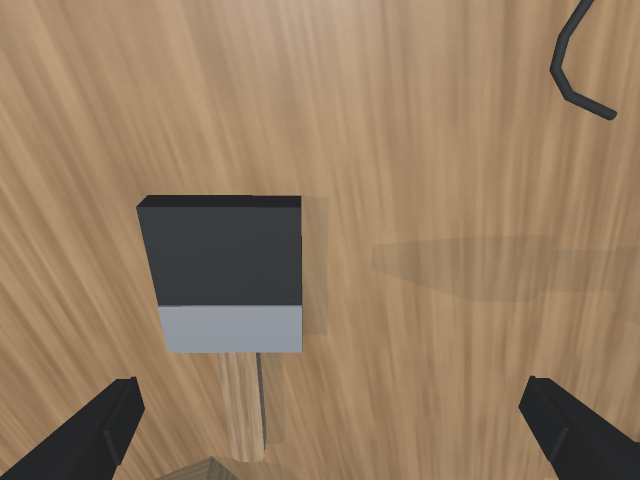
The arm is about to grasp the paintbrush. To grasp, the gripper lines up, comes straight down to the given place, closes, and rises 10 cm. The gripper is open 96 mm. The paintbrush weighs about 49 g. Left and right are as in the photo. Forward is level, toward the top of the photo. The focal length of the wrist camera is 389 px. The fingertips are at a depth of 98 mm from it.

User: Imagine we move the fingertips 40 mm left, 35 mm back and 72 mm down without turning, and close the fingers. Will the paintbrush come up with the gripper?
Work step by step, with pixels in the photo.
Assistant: Open fingertips: (129, 318) and (342, 319)
Their height above the table: 5 mm
Way in: clear.
The fingers overlap it by 8 mm from their tips.
Width at the pads: 59 mm
Once gripped, the pads press on it head-on.
Weight: about 49 g
Center of mass: (235, 324), 2 mm horizontally from the middle of where it's gripped
The pads can hold that.
Answer: Yes.

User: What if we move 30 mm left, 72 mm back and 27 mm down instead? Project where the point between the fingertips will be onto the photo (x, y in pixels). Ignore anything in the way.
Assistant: (253, 464)
